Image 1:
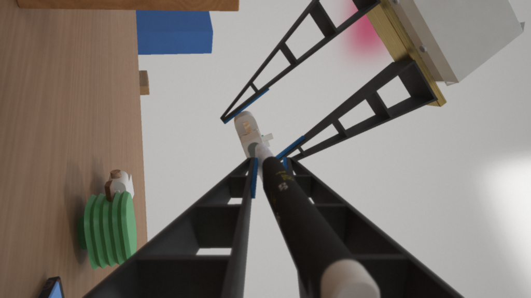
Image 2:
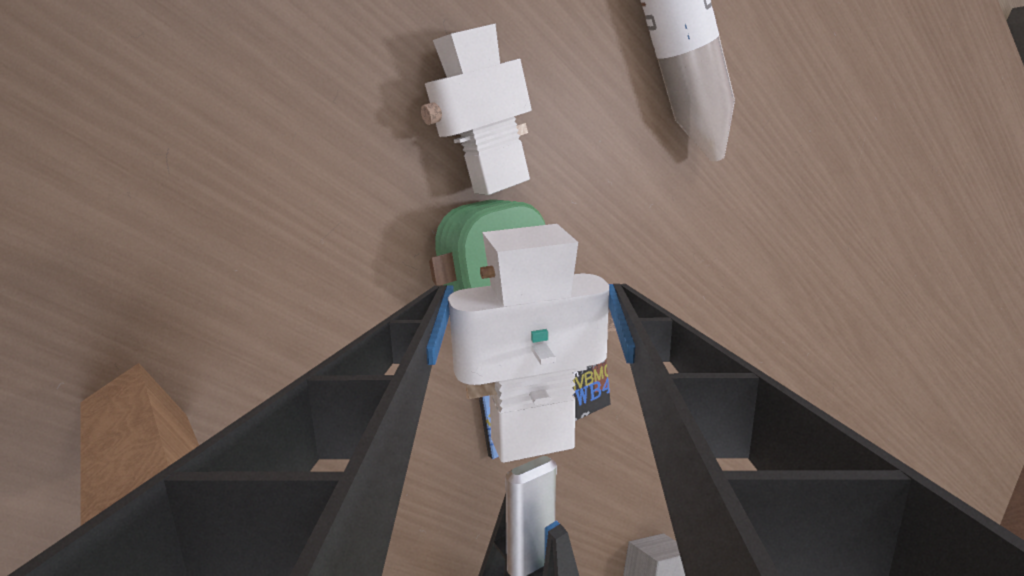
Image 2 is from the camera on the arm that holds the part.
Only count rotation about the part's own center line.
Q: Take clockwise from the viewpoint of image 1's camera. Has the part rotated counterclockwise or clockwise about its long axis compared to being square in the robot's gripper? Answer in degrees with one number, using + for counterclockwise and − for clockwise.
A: -17.0
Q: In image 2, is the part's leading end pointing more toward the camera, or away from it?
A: Away
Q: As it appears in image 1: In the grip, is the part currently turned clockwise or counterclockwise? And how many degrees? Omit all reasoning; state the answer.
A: 17.0° clockwise
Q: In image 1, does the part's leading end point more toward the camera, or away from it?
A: Toward
